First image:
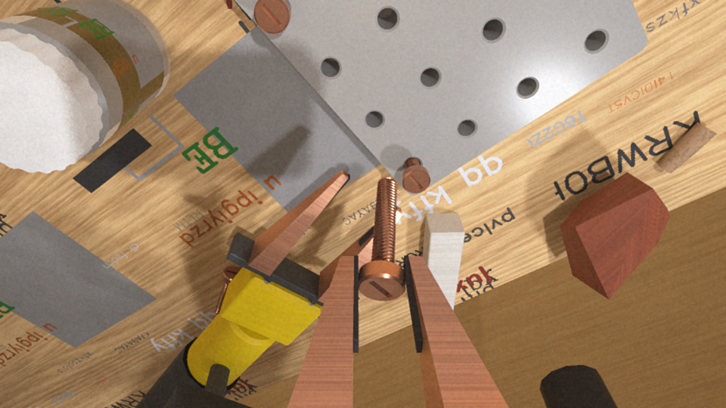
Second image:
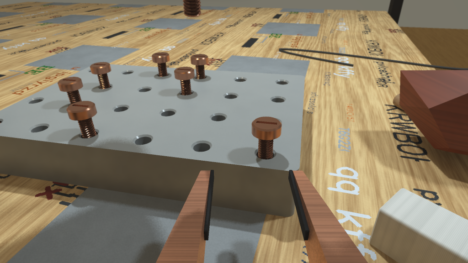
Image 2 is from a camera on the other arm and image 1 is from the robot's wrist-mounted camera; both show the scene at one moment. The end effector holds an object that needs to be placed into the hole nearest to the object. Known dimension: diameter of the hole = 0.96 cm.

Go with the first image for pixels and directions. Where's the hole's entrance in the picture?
[374, 120]
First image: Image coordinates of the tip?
[387, 183]
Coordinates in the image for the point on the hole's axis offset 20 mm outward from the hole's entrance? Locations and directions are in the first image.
[375, 136]
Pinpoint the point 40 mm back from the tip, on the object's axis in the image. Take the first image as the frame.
[382, 266]
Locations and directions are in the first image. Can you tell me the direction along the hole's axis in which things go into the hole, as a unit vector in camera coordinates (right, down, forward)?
[0.00, -0.57, 0.82]
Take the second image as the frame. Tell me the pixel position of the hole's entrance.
[201, 146]
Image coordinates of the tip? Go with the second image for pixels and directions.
[192, 14]
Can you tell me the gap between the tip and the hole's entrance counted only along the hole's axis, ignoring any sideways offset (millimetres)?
69.1 mm
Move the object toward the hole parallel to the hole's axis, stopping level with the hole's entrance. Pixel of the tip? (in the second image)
[202, 142]
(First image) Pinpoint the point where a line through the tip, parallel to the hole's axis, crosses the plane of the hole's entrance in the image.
[379, 115]
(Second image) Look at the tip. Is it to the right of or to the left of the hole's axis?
Right
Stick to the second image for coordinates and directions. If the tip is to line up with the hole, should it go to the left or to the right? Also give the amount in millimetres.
Left, 0.9 mm
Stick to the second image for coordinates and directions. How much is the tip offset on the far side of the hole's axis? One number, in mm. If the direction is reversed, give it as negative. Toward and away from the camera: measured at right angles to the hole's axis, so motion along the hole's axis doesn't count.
3.8
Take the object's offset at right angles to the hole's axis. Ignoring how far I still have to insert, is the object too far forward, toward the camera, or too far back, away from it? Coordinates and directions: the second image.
It's too far back.
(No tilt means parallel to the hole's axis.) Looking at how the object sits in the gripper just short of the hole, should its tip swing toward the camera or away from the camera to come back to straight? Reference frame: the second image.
Its tip should swing 12° toward the camera.
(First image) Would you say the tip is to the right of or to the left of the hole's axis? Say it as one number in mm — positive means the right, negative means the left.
3.1
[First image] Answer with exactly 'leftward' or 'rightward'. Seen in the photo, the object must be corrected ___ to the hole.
leftward
